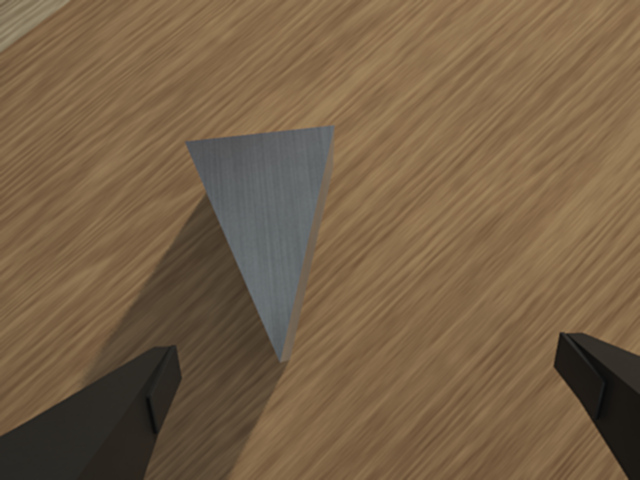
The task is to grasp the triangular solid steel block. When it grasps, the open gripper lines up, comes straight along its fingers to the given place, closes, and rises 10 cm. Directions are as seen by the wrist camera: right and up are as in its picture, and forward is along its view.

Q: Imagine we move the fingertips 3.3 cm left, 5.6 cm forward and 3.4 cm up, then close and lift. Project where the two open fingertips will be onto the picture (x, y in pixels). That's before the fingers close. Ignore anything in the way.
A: (136, 230) and (389, 221)

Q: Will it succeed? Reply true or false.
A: true

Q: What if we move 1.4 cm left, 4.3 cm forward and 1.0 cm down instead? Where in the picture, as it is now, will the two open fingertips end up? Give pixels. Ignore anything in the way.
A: (178, 357) and (451, 348)

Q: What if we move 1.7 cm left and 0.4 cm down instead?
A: (111, 375) and (488, 363)
